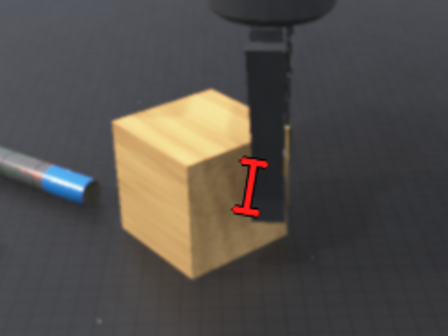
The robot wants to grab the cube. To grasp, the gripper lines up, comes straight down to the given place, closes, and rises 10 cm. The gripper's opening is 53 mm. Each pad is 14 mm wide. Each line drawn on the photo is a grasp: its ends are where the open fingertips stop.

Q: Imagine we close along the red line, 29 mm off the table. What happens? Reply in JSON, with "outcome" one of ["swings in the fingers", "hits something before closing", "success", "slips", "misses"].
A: {"outcome": "hits something before closing"}
